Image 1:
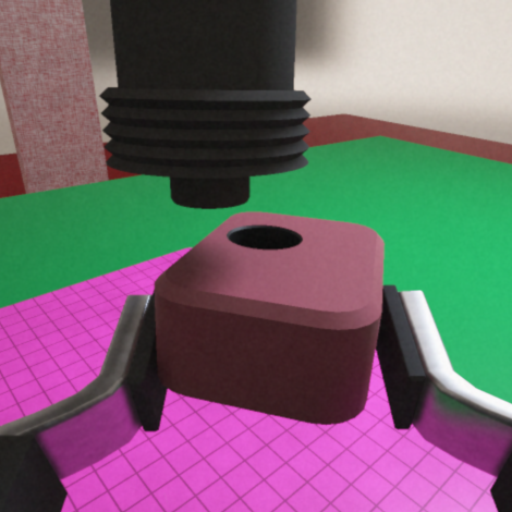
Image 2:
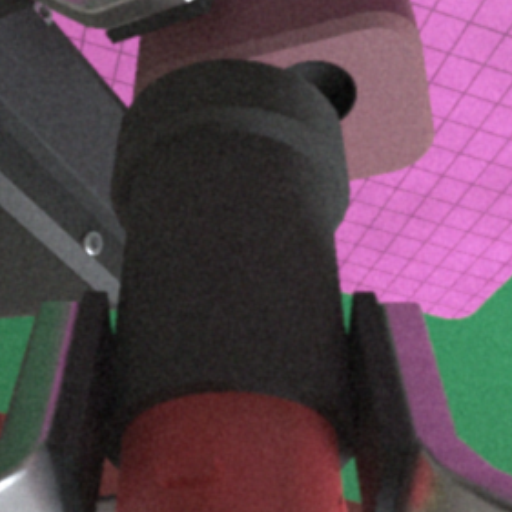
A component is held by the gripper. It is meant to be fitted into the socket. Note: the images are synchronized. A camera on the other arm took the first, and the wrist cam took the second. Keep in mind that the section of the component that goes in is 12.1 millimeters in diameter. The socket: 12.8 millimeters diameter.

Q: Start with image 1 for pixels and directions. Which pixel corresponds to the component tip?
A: (210, 199)
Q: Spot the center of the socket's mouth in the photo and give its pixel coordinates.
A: (264, 236)
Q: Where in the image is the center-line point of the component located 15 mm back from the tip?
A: (208, 96)
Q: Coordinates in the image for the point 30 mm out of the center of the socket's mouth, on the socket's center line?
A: (274, 53)
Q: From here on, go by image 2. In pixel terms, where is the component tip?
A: (230, 121)
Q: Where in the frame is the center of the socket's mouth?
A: (311, 97)
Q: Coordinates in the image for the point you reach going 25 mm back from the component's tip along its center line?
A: (230, 264)
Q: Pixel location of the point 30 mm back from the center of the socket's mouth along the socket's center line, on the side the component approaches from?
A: (329, 261)
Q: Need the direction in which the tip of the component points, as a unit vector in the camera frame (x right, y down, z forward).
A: [-0.01, -0.74, 0.67]
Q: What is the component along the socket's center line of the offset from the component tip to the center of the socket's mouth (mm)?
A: 8.4
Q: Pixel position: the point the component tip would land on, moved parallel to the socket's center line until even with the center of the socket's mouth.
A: (230, 81)
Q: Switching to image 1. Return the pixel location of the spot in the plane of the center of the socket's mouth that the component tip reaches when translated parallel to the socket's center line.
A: (210, 250)
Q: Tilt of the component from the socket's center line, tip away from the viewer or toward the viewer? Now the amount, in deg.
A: 0.9° toward
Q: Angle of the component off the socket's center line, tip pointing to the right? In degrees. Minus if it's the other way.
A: 2.1
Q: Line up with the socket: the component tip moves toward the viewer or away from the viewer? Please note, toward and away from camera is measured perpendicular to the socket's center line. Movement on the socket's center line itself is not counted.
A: Away
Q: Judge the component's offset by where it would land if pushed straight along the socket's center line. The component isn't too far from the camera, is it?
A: No, it isn't.
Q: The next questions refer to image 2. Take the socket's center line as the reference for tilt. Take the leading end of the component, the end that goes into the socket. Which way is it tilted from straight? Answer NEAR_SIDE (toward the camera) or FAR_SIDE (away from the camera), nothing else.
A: FAR_SIDE
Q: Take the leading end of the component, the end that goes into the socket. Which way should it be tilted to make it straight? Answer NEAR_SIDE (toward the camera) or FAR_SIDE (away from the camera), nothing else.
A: NEAR_SIDE
